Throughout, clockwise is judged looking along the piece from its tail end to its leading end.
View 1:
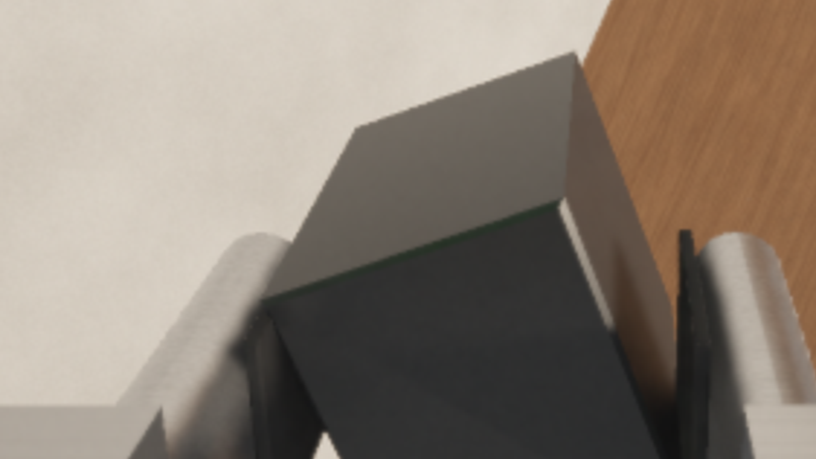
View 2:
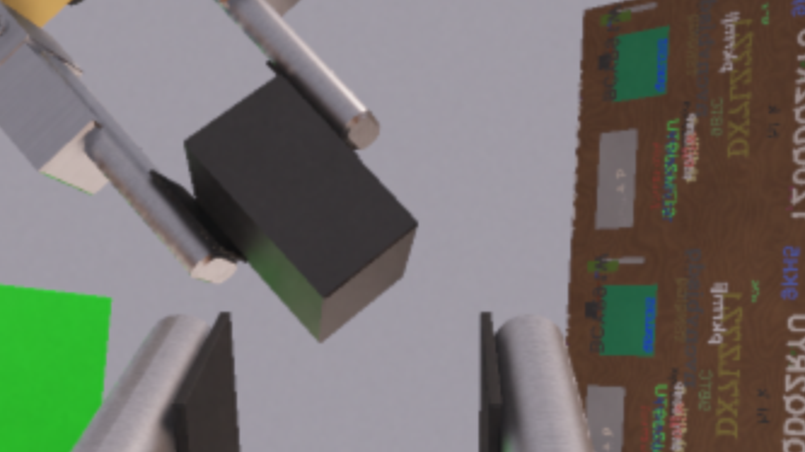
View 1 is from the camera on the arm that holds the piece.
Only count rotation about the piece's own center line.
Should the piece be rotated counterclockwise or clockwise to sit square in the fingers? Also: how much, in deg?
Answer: clockwise, 20 deg
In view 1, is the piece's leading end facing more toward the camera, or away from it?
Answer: away
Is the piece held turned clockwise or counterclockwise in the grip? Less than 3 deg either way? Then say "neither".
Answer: counterclockwise
